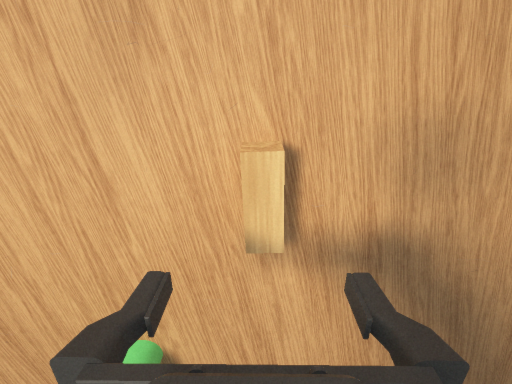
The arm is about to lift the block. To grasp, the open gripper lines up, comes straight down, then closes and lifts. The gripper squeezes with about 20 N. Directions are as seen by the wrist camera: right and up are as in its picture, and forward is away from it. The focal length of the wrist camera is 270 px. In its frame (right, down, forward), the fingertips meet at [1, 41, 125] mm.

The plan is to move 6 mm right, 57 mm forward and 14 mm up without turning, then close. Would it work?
No.

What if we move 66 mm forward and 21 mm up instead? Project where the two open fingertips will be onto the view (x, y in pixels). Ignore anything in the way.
[201, 219] and [314, 220]

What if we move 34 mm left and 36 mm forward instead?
[132, 260] and [267, 261]

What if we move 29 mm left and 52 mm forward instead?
[153, 254] and [275, 255]

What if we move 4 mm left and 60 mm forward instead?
[192, 251] and [309, 252]
